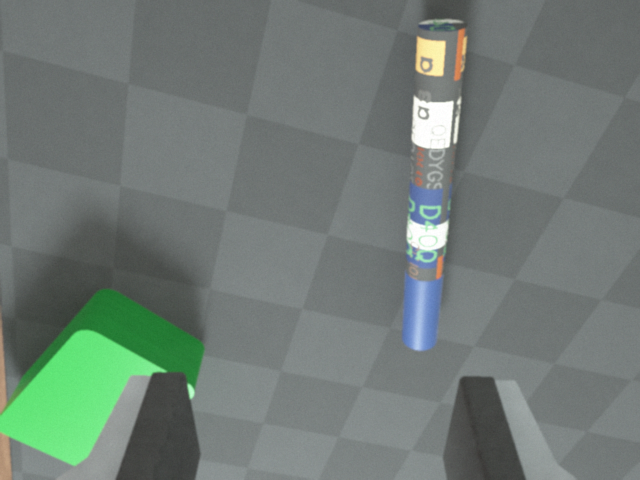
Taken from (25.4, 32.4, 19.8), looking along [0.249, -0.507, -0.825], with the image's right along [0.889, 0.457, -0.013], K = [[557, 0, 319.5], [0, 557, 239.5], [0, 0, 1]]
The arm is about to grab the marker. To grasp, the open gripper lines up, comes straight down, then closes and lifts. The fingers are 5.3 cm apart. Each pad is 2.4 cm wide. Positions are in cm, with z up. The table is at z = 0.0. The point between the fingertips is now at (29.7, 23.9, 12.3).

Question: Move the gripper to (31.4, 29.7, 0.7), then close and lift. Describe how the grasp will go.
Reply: It's held firmly, and lifts cleanly.

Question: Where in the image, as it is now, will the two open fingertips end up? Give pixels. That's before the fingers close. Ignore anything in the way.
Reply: (372, 46) and (531, 47)

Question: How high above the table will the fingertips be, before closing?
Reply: 0.7 cm
